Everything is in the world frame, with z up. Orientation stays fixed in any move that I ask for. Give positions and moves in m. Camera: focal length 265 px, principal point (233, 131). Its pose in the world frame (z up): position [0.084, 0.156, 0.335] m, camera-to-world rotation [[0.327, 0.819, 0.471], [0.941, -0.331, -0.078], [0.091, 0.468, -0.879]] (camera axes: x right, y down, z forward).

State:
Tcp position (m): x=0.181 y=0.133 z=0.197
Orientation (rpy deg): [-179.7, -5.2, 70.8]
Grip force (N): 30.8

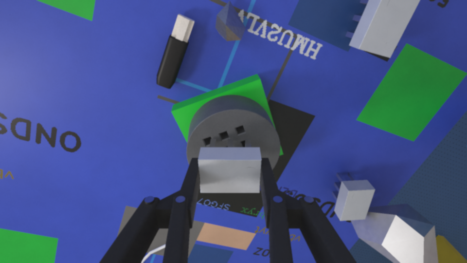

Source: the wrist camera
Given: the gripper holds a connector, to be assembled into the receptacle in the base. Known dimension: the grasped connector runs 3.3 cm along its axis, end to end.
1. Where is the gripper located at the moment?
x=0.181 y=0.133 z=0.197

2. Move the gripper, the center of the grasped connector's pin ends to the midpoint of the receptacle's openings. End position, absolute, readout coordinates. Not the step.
x=0.177 y=0.132 z=0.194
